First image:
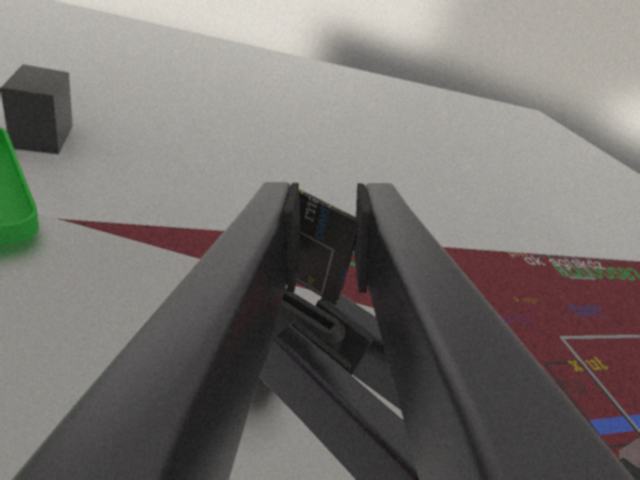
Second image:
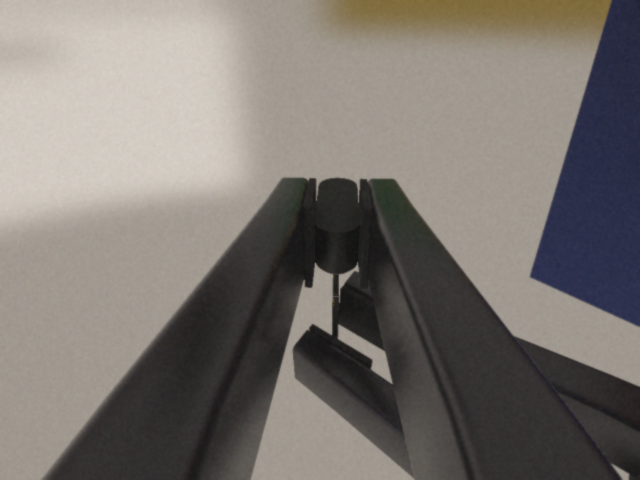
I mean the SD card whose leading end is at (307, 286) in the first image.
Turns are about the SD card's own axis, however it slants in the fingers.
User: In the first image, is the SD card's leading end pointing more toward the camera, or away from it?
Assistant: Away
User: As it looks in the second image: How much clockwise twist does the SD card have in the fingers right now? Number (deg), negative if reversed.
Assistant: -33
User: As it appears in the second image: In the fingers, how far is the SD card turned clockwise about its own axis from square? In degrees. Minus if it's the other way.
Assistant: -33
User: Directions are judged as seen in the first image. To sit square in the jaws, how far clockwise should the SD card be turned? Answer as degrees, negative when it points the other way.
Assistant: -33
